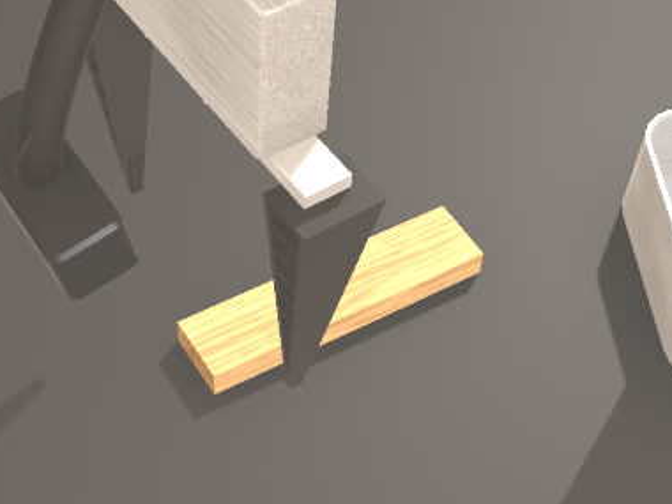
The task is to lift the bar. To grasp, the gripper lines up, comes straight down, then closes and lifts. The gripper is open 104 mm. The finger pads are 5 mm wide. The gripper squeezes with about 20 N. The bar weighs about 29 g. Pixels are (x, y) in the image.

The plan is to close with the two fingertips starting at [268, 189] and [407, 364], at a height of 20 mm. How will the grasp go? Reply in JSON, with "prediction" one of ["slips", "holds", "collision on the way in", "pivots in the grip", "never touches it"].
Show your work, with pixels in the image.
Way in: clear.
Between the pads: nothing. They close 8 mm short of it.
Answer: {"prediction": "never touches it"}
